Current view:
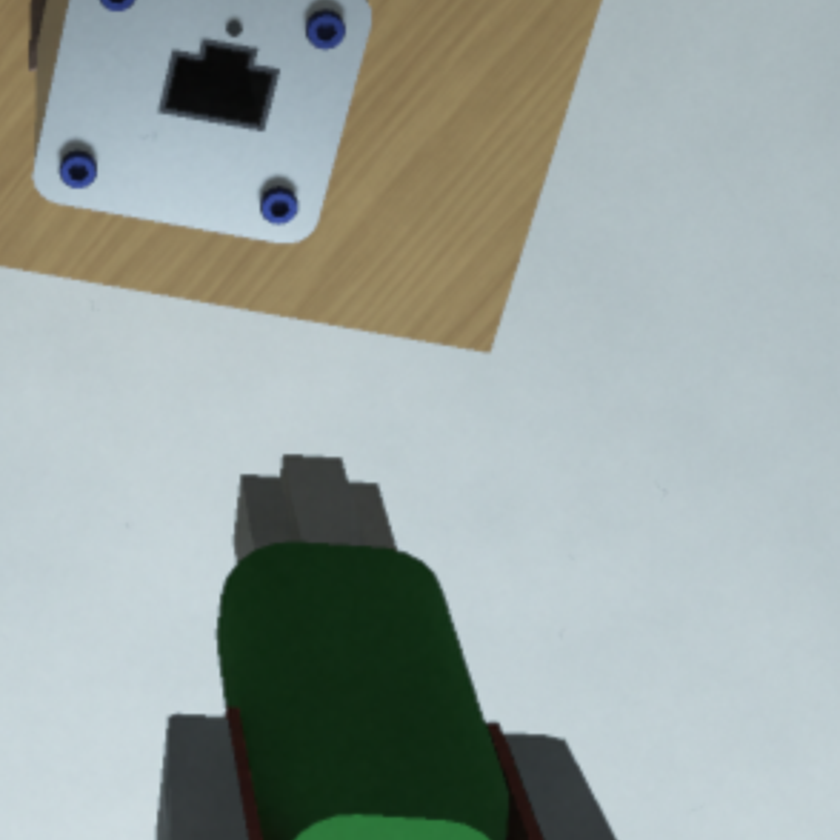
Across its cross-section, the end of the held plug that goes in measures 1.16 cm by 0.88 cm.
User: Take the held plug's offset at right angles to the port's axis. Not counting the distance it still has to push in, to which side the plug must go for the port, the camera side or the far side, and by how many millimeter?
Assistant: To the camera side, 1.2 mm.
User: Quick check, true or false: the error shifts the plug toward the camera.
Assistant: False
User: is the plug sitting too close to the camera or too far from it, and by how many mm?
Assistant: too far from the camera, 1.2 mm
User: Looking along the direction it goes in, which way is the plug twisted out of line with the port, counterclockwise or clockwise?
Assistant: It's twisted 7° counterclockwise out of line.
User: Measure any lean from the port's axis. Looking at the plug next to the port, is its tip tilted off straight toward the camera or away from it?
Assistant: Its tip is tilted off away from the camera.
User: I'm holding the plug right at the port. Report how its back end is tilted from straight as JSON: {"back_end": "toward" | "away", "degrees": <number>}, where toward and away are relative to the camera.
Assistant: {"back_end": "toward", "degrees": 2}
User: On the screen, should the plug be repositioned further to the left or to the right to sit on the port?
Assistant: It should be repositioned further to the left.
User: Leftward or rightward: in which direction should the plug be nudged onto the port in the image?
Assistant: Leftward
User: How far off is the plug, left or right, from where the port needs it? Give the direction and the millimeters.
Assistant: 0.6 mm right
